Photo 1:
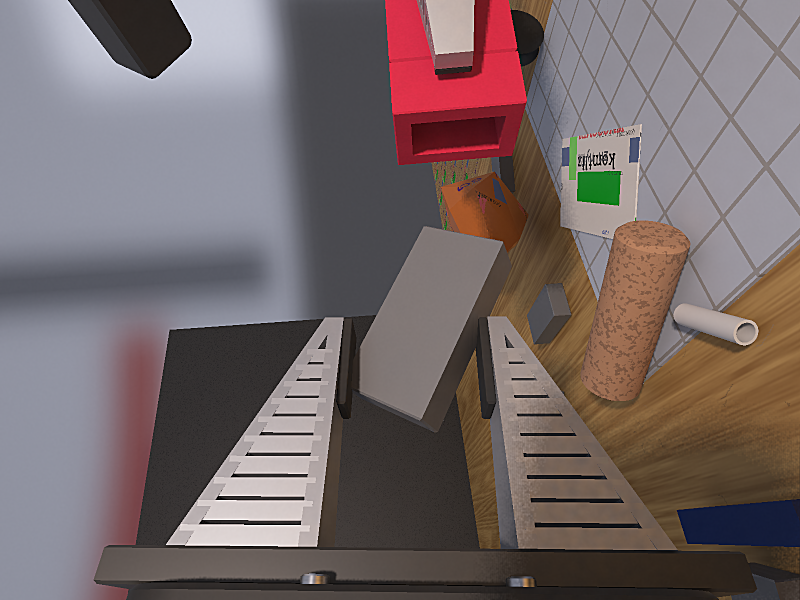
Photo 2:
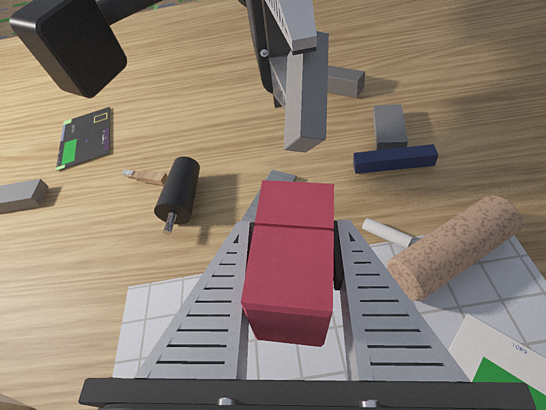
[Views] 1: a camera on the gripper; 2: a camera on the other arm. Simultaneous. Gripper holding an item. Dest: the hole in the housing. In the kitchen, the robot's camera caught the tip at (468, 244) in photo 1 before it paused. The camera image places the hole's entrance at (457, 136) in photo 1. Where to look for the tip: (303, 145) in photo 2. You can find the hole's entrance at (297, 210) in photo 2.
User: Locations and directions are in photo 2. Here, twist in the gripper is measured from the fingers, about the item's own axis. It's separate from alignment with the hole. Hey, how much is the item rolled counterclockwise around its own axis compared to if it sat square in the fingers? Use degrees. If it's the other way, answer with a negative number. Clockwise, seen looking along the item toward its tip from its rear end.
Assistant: 22
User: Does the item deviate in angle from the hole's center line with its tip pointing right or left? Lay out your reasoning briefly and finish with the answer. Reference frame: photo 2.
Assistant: Tip at (303, 145)
30 mm back along its center line: (305, 81)
If it were straight, that would be at (307, 102)
The difference has a component of 3.4 px left
At about 2.1 px/mm, that's 3.4 / 2.1 = 1.6 mm
Its rear end leans asin(1.6 / 30) = 3° that way, so its tip points right
So: right
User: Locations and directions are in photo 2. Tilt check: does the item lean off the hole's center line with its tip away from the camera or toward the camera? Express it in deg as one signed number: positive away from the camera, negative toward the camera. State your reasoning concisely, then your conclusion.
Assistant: Tip at (303, 145)
30 mm back along its center line: (305, 81)
If it were straight, that would be at (307, 102)
The difference has a component of 26.0 px toward the camera
At about 1.77 px/mm, that's 26.0 / 1.77 = 14.7 mm
Its rear end leans asin(14.7 / 30) = 29° that way, so its tip points away from the camera
So: 29
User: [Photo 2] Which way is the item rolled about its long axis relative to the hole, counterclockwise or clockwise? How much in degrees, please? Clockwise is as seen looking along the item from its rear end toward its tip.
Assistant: 21° counterclockwise
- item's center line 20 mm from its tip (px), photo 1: (437, 308)
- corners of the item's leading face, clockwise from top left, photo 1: (426, 226), (502, 241), (510, 263), (438, 247)
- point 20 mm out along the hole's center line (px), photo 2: (301, 171)
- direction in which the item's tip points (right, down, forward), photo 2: [-0.04, 0.99, -0.12]
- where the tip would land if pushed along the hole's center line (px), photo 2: (297, 210)
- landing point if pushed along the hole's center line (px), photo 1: (455, 136)
